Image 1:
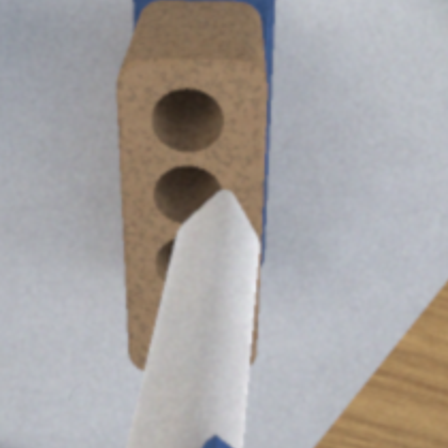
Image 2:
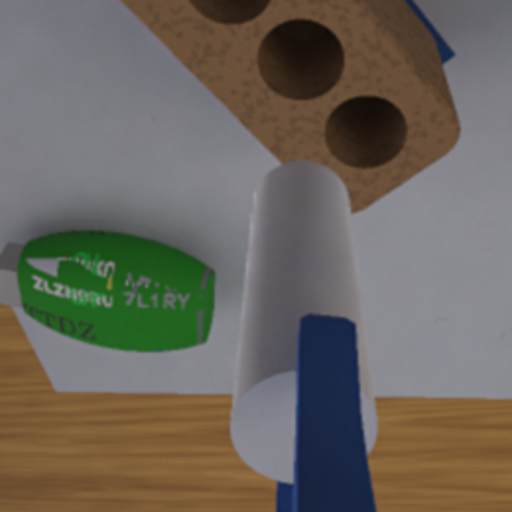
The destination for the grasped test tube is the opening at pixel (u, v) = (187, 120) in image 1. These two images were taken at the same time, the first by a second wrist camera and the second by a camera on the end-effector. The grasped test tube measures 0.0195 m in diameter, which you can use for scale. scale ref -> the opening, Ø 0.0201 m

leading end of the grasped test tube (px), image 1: (225, 197)
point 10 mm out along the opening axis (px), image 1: (185, 138)
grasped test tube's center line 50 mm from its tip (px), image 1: (198, 362)
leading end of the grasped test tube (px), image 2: (300, 169)
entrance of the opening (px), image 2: (365, 133)
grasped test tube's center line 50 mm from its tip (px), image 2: (302, 292)
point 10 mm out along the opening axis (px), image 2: (368, 153)
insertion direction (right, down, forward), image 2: [0.00, -0.56, 0.83]
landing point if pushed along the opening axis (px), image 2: (301, 126)
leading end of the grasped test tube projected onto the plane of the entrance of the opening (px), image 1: (226, 156)
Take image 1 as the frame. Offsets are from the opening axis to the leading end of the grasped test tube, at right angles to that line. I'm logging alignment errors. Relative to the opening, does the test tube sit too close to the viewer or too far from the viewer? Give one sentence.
It sits too far from the viewer.
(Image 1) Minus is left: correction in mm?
-11.4 mm
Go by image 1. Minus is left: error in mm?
11.4 mm
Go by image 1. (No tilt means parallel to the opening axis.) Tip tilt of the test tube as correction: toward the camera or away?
As correction, the tip should be tilted 4° away from the camera.
